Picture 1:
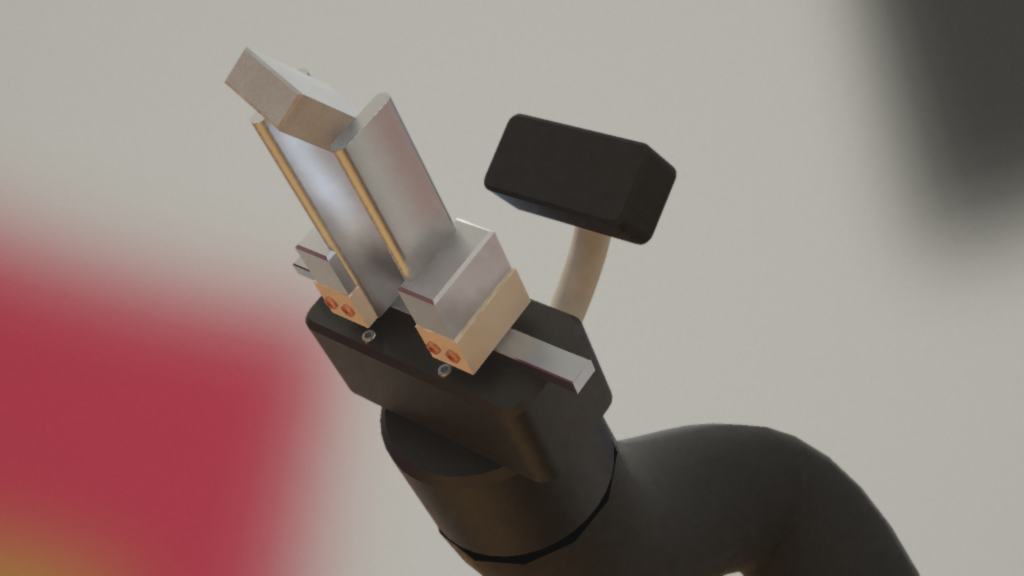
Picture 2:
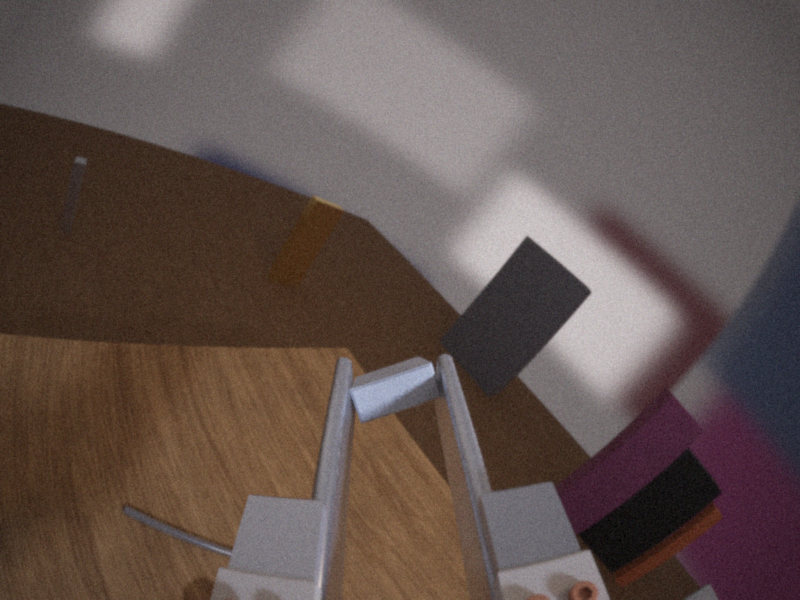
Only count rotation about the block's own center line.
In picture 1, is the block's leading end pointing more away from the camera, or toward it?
toward

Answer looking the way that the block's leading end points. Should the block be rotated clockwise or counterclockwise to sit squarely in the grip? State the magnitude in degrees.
17° clockwise
